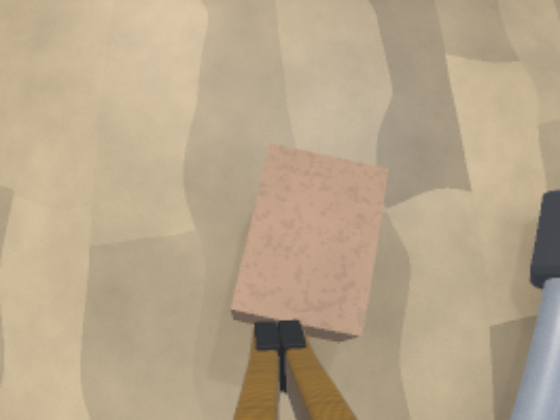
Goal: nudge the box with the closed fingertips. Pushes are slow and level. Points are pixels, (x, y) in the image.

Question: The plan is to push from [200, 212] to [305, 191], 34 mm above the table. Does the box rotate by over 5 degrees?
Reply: Yes.
